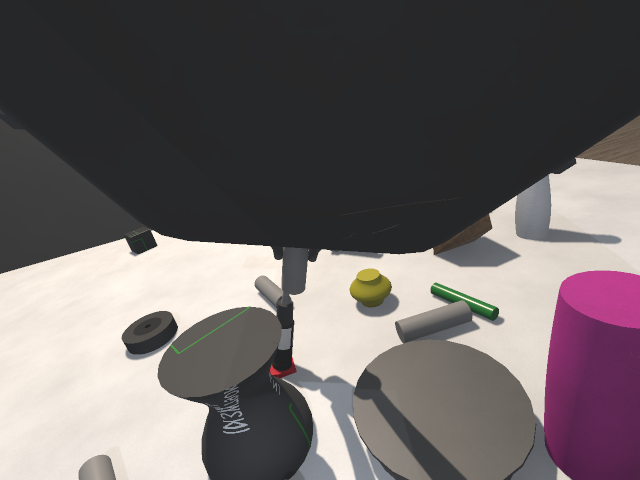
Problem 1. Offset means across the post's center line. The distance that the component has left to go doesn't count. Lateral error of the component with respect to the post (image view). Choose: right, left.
Right
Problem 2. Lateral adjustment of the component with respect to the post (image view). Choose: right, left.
Left
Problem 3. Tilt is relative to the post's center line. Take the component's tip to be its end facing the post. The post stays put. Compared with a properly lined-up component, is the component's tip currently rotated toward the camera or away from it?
The tip is rotated 9° away from the camera.
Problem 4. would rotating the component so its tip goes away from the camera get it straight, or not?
no
